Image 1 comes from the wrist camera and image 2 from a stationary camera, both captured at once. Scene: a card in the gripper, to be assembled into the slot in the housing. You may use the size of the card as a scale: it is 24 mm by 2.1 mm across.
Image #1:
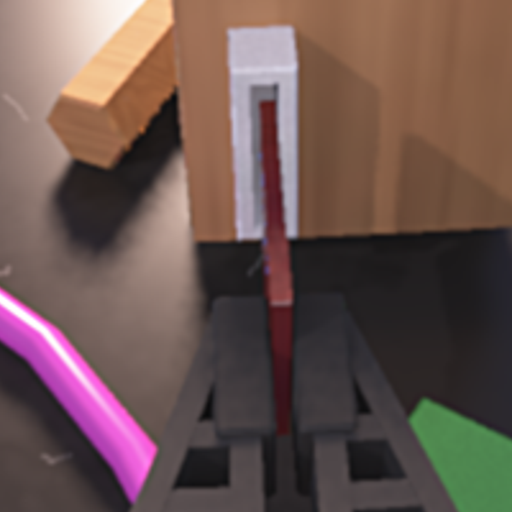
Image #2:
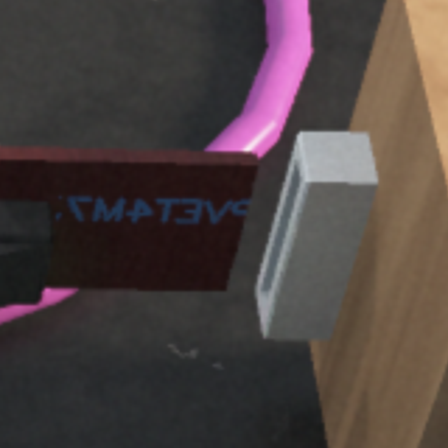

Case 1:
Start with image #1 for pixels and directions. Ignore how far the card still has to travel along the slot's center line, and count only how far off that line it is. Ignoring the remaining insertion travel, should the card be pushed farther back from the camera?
Yes.
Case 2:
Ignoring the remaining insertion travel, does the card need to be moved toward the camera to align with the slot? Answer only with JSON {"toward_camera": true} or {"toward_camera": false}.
{"toward_camera": false}
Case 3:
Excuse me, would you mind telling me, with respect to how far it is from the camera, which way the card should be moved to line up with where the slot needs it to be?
Farther from the camera
